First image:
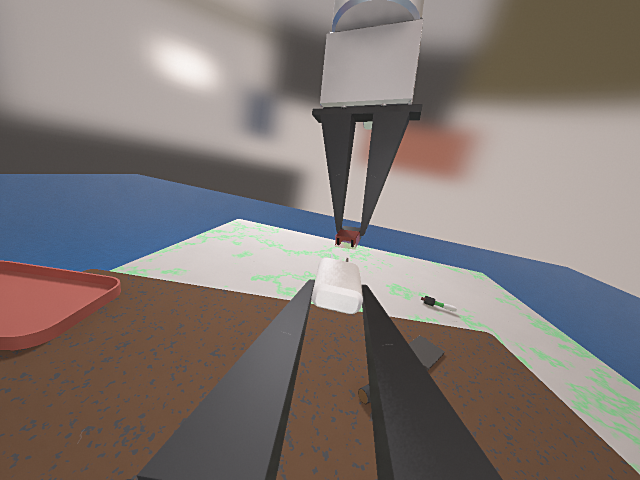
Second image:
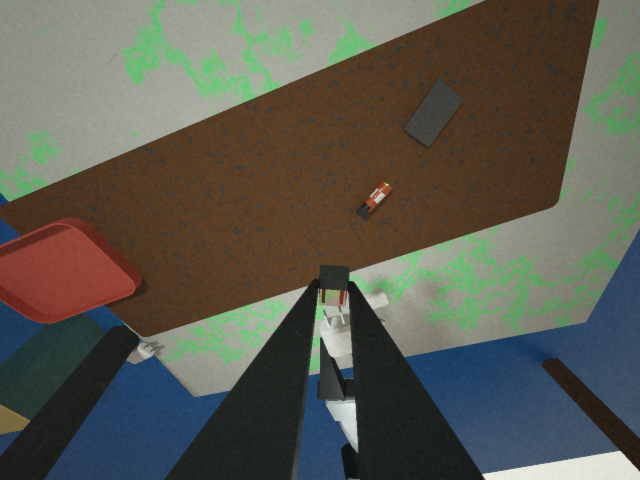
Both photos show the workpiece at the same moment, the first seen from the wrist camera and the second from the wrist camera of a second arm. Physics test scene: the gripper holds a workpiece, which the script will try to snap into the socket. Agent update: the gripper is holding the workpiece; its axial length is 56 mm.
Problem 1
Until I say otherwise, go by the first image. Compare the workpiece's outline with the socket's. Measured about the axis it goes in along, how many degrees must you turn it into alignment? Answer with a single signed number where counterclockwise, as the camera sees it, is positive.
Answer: +11 degrees
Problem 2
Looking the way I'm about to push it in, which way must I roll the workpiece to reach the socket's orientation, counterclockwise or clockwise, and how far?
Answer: Counterclockwise, 11°.
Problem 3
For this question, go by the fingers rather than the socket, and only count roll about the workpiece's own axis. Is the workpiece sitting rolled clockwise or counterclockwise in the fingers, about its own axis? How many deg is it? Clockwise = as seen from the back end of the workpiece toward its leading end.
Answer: clockwise, 8°
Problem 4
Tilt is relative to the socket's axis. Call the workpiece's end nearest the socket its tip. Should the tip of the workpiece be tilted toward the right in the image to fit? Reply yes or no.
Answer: yes
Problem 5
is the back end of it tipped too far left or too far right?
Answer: right
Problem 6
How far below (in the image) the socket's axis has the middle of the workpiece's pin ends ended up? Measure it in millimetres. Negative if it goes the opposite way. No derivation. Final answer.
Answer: 6
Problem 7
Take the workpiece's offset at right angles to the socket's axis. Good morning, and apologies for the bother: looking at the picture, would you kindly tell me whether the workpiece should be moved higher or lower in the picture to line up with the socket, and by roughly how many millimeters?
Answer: Higher, by 6 mm
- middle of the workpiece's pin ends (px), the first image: (338, 259)
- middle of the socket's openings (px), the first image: (345, 242)
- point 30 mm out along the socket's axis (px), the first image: (335, 256)
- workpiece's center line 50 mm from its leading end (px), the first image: (337, 295)
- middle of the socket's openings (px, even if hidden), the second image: (332, 299)
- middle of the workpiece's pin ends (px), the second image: (331, 310)
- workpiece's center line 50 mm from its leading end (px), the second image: (342, 343)
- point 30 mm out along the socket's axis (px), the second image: (330, 323)
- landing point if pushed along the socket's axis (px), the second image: (333, 293)
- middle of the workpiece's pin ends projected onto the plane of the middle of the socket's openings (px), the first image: (345, 248)
